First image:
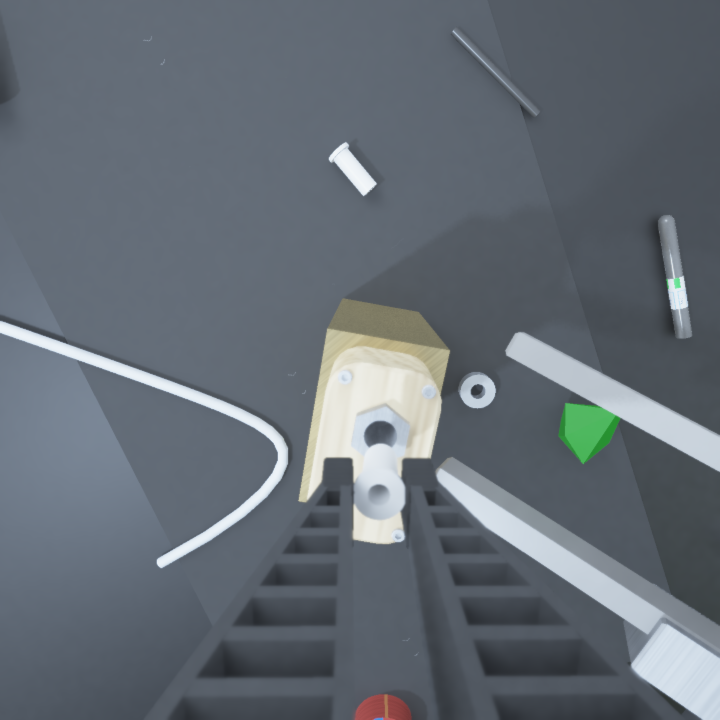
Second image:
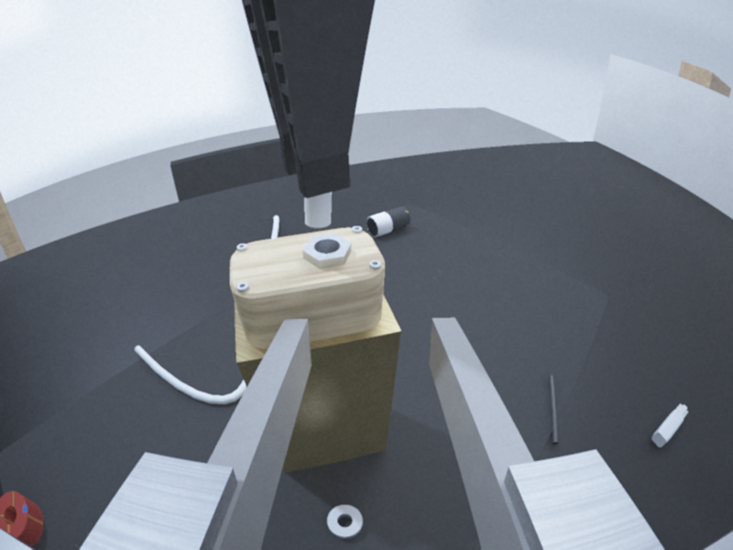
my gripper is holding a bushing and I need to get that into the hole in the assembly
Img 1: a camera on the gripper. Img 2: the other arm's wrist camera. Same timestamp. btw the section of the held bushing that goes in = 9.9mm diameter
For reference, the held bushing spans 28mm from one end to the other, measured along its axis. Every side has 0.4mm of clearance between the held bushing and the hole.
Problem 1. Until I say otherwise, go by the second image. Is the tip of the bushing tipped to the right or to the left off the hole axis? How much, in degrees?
4° left
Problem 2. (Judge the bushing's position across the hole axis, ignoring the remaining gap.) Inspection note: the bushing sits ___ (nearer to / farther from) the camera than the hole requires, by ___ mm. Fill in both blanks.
Nearer to, 0.9 mm
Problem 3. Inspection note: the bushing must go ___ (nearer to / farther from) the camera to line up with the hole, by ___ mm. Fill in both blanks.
Farther from, 0.9 mm
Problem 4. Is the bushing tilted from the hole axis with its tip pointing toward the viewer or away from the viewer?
toward
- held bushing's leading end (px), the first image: (380, 459)
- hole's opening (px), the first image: (380, 436)
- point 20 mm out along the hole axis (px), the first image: (382, 460)
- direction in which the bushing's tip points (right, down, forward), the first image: [0.06, -0.12, 0.99]
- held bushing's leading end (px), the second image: (317, 222)
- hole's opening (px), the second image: (327, 246)
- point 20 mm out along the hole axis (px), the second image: (324, 201)
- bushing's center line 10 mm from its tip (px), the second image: (318, 198)
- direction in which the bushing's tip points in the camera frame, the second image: [-0.07, 0.83, 0.56]
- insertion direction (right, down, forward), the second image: [-0.01, 0.79, 0.62]
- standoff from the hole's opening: 12.0 mm
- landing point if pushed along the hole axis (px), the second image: (319, 247)
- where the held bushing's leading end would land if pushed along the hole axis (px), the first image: (379, 445)
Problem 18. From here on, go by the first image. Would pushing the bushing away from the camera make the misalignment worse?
Yes
